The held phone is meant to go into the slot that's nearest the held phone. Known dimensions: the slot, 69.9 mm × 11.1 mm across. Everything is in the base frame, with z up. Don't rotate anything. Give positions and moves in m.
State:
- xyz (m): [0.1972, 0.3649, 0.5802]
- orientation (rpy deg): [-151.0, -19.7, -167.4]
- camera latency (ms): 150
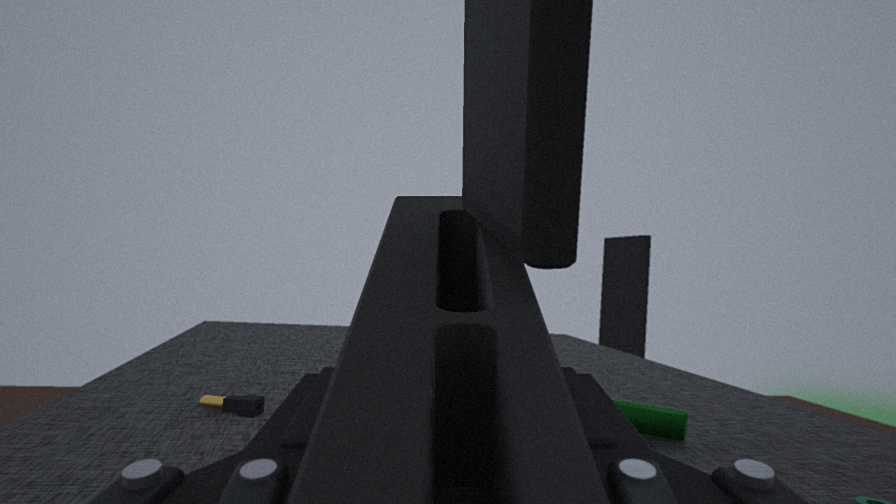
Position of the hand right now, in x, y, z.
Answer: [0.1972, 0.3649, 0.5802]
